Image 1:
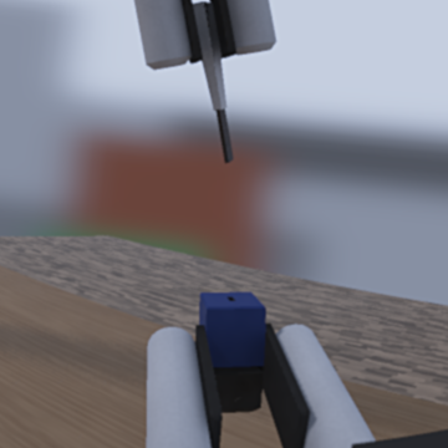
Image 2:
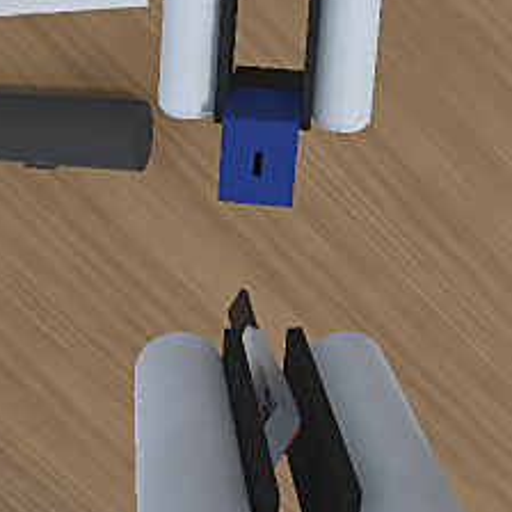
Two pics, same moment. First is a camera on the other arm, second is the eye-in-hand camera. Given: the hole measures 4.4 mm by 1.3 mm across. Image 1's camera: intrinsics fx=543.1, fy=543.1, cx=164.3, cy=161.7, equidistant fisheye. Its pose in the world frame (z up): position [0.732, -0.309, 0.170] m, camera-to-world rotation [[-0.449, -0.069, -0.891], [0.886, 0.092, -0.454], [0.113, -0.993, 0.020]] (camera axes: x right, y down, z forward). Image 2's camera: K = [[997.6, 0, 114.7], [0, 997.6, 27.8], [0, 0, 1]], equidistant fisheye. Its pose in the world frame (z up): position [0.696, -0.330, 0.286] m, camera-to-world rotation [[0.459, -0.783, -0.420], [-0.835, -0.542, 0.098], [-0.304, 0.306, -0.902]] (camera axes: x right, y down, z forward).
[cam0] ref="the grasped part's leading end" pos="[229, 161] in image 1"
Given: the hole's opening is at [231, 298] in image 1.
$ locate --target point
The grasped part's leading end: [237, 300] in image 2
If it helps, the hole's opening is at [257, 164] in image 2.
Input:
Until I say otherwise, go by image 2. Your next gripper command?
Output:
Tilt the grasped part's back end 10° left and 11° away from the camera, pivoting on its leading end. Twist it 26° counterclockwise, as seen from its back end. Move the grasped part 6 mm towards the camera. Then guide it straight in.

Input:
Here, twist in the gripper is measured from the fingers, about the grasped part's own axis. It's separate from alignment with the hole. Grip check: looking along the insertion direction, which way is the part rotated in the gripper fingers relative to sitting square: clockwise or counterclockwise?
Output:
Clockwise

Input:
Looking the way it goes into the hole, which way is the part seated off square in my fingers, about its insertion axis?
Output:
Clockwise
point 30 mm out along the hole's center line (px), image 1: [233, 157]
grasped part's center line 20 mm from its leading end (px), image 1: [213, 71]
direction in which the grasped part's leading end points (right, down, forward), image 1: [0.18, 0.97, 0.14]
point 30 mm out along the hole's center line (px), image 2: [239, 267]
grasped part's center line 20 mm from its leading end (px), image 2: [255, 372]
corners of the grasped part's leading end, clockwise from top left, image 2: [241, 287], [247, 289], [232, 313], [227, 311]
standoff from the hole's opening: 29 mm
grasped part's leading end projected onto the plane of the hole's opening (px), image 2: [255, 196]
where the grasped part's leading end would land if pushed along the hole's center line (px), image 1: [227, 293]
